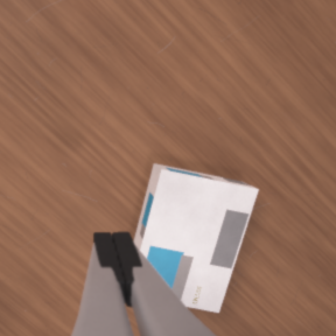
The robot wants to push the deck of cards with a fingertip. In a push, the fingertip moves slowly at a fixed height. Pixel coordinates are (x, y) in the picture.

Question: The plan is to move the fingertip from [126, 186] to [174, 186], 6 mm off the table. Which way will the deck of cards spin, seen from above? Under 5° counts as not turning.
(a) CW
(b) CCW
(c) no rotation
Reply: a
